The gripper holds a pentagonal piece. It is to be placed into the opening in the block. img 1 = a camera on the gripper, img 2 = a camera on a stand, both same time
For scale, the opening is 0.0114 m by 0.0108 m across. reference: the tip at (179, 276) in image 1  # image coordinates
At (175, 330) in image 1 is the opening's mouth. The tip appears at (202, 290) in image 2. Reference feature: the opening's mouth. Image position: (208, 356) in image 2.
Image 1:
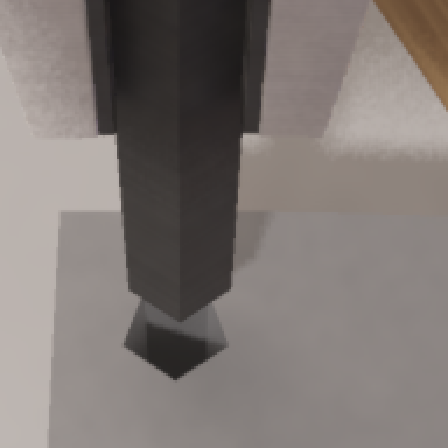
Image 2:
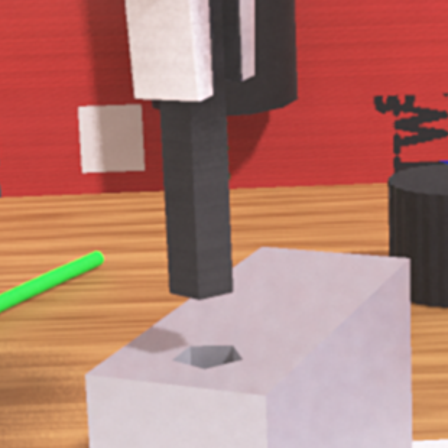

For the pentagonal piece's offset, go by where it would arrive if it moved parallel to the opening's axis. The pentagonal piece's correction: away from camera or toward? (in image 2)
Toward the camera.
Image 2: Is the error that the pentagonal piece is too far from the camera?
Yes
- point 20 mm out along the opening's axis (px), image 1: (174, 236)
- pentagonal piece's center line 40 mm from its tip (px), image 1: (178, 17)
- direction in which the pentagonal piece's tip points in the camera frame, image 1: [0.00, 0.31, 0.95]
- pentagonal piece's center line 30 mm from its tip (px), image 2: (193, 105)
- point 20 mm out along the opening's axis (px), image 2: (203, 235)
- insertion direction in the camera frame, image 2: [0.04, 0.98, 0.21]
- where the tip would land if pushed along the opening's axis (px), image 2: (205, 354)
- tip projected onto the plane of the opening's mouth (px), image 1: (180, 323)
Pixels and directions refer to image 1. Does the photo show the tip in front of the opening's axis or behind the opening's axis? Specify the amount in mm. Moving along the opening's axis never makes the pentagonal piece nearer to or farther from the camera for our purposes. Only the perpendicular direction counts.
behind, 0.8 mm
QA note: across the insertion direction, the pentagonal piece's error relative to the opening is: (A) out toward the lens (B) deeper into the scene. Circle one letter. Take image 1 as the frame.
B
